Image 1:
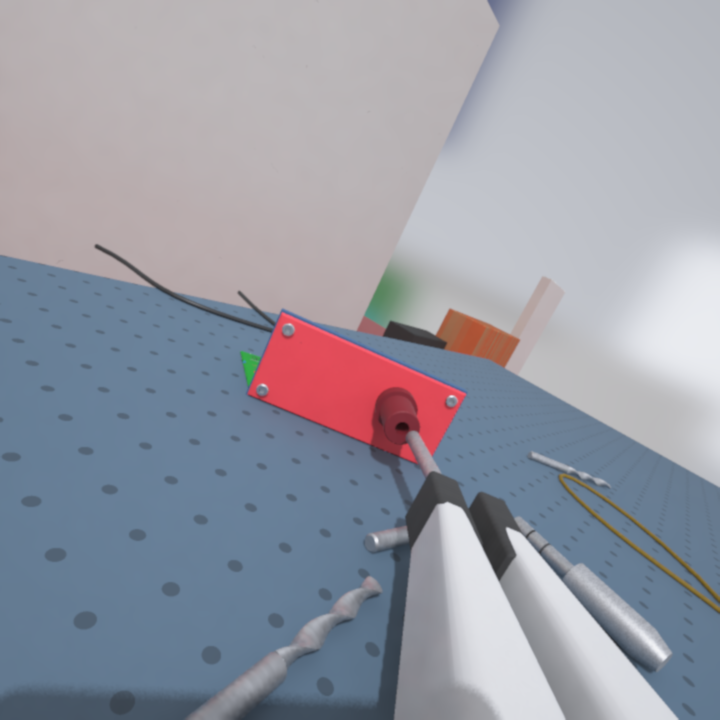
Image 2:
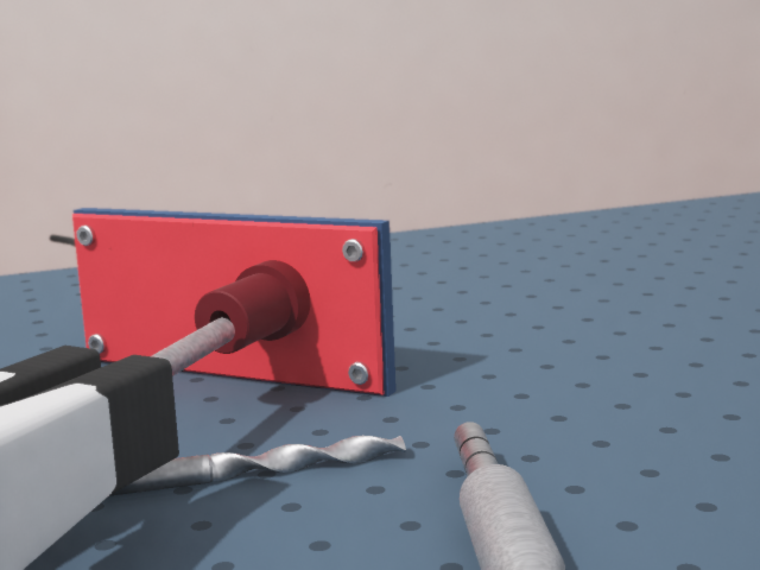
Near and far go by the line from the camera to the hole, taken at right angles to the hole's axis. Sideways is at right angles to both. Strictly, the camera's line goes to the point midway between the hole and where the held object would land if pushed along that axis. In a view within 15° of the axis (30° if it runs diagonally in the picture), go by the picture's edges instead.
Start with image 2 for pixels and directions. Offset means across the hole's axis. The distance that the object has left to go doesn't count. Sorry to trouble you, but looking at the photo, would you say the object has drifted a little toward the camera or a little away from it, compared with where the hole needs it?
toward
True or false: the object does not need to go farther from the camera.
False
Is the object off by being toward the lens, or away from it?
Toward the lens, 3.6 mm.
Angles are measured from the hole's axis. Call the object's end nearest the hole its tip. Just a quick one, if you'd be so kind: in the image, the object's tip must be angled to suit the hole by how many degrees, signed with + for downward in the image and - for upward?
+3°
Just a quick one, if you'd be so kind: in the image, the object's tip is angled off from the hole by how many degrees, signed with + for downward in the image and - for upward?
-3°
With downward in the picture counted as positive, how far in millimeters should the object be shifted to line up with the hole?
-1.8 mm
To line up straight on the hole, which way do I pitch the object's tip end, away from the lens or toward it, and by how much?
Toward the lens, 6°
